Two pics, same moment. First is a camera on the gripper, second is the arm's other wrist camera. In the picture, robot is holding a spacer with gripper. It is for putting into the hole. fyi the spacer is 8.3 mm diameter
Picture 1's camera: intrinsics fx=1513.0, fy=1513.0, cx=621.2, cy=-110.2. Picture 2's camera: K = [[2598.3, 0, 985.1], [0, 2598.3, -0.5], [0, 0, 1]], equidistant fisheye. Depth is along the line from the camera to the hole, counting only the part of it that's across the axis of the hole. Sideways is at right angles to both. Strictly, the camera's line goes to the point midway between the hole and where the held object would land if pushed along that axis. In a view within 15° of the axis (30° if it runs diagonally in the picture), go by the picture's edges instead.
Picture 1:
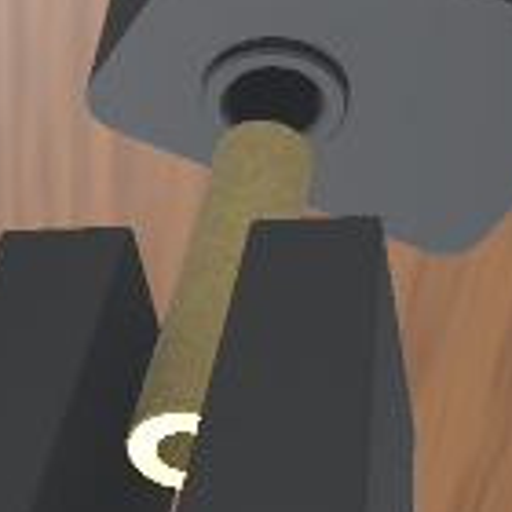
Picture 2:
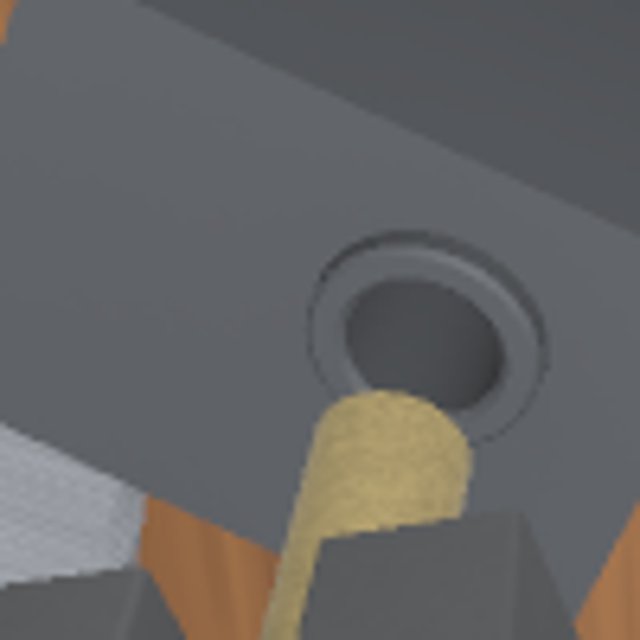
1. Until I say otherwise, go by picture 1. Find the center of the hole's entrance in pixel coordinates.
(274, 106)
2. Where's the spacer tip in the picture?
(265, 157)
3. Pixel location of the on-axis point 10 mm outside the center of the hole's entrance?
(265, 187)
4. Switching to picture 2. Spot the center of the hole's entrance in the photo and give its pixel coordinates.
(420, 353)
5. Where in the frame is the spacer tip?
(392, 453)
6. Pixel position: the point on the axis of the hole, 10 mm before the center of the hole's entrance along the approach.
(372, 464)
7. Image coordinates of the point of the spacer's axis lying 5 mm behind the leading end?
(377, 517)
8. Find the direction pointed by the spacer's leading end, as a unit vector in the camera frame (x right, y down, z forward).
[-0.02, -0.52, 0.86]
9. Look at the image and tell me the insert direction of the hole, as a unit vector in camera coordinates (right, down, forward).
[0.07, -0.46, 0.89]
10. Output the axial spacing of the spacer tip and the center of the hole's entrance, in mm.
8 mm
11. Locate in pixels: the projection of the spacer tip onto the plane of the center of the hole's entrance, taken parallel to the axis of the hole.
(427, 370)
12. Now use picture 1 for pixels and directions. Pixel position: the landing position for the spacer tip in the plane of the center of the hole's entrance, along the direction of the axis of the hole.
(271, 97)
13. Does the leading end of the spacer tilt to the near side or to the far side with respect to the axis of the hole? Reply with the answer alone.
far side
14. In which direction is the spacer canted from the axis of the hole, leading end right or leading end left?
right
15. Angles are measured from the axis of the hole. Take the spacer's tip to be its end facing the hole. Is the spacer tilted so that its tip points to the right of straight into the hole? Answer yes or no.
yes
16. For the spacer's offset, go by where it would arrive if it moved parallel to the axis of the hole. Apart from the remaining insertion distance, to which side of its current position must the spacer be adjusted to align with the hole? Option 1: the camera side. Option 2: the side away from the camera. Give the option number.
2
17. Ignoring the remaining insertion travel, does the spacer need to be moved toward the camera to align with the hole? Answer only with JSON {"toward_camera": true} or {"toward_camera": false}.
{"toward_camera": false}
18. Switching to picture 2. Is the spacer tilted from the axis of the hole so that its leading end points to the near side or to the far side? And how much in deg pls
near side, 1°
